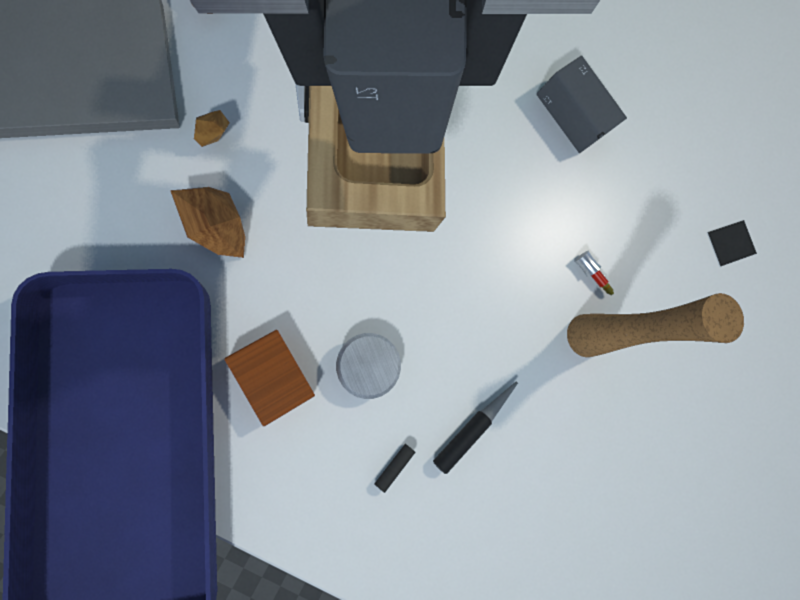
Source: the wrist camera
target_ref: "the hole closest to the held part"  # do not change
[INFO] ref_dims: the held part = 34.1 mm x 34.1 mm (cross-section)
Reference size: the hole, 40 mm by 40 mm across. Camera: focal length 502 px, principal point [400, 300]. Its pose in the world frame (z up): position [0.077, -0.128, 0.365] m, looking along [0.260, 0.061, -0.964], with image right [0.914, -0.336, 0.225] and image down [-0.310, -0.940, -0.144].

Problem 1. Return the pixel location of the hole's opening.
[384, 136]
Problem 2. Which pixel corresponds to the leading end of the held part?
[395, 107]
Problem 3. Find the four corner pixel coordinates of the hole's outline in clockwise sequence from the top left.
[338, 89], [429, 97], [430, 183], [336, 178]
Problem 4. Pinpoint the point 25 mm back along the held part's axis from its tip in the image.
[395, 76]
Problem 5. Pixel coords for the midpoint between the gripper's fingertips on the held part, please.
[395, 58]
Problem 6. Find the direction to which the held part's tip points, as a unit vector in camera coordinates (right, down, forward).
[-0.01, 0.01, 1.00]
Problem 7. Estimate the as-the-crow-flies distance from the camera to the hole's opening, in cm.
22.8 cm
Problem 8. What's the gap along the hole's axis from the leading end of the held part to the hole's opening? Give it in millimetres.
33 mm
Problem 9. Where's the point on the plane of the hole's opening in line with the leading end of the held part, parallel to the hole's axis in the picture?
[384, 147]
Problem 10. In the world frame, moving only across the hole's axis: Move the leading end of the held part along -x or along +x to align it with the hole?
+x
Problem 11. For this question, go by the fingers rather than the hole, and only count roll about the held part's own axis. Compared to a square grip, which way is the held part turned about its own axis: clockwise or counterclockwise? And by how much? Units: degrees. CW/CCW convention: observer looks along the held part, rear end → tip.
Clockwise, 1 degree
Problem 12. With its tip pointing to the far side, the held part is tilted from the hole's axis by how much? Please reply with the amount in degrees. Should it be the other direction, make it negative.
10
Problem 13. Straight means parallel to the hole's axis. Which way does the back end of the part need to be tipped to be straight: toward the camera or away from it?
The back end needs to be tipped away from the camera.
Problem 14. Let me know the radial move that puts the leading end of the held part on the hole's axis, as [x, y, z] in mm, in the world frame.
[1.8, 4.6, 0.0]
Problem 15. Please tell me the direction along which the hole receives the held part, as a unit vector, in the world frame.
[0.06, -0.03, -1.00]
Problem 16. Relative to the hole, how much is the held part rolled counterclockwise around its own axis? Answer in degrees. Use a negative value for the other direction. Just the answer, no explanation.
0
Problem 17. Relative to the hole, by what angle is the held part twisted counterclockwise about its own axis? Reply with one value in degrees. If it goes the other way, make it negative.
0
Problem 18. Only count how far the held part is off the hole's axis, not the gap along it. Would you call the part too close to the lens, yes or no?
Yes
